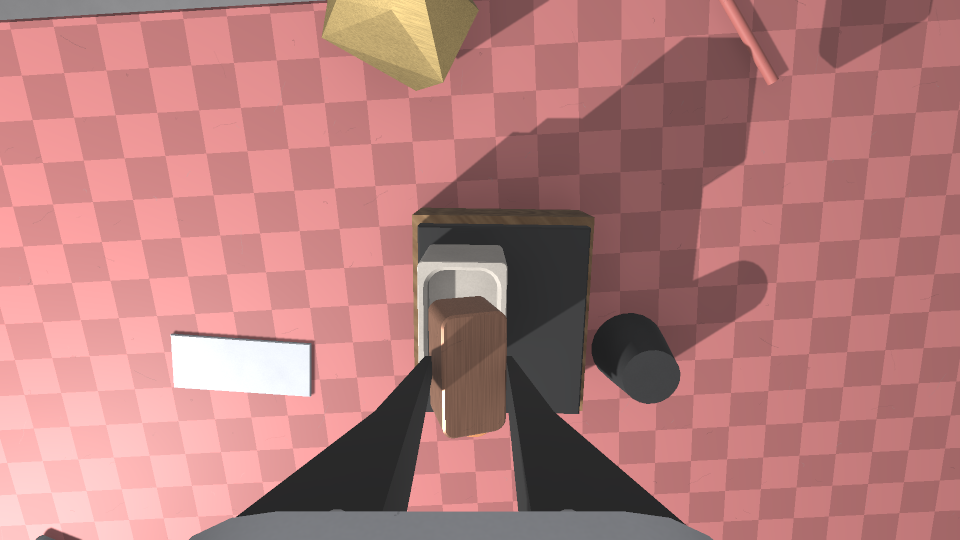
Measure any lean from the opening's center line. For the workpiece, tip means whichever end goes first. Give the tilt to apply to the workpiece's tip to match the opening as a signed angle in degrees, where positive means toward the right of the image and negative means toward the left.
+18°
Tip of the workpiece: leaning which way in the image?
Left
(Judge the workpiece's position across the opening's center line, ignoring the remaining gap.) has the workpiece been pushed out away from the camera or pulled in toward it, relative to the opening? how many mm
pulled in toward the camera, 2 mm
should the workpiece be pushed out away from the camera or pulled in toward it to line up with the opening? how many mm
pushed out away from the camera, 2 mm
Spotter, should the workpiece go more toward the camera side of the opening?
No
